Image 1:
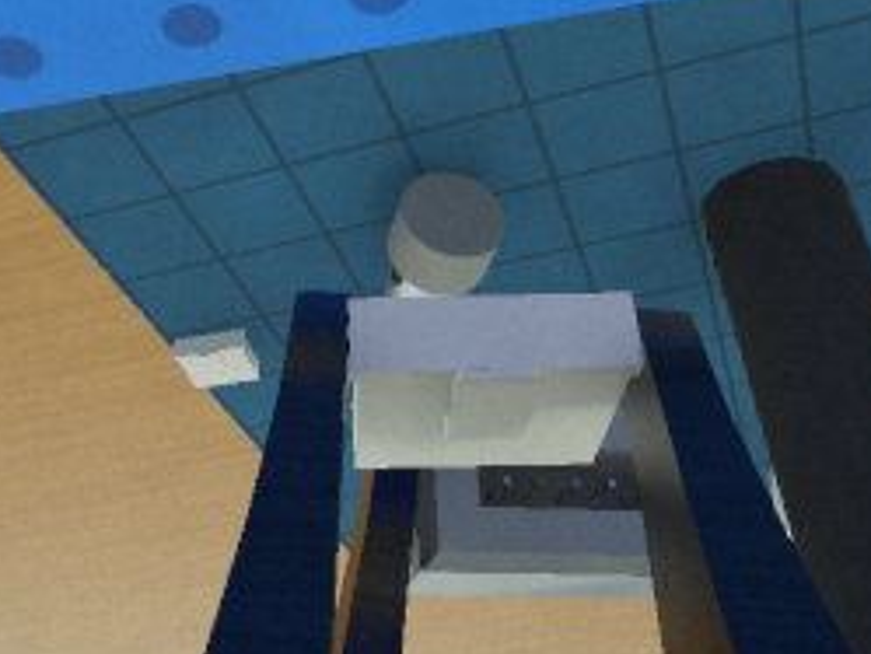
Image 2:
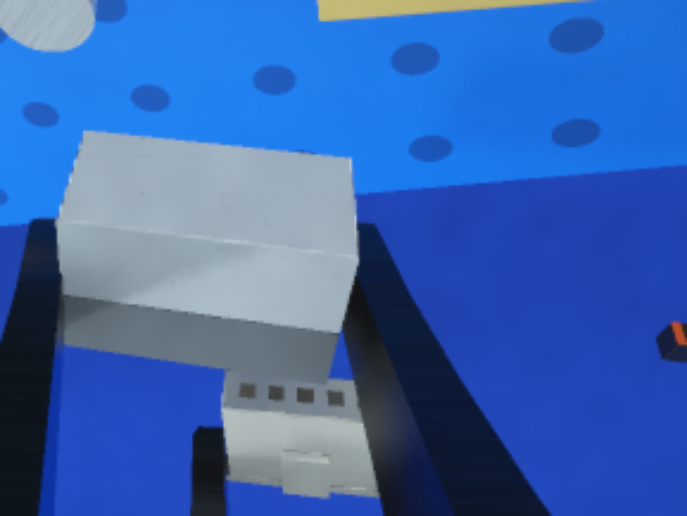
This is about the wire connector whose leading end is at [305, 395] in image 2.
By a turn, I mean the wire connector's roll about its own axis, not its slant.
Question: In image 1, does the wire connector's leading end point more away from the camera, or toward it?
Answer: Away

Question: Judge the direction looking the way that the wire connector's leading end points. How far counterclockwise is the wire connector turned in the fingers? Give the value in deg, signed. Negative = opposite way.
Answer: +5

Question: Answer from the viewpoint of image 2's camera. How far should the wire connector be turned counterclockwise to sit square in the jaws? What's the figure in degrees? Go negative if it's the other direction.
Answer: +5

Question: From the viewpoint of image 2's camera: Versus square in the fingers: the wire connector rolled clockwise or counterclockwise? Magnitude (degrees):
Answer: Clockwise, 5 degrees

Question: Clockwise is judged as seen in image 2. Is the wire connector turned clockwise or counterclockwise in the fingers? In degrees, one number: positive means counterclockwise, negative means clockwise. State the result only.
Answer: -5
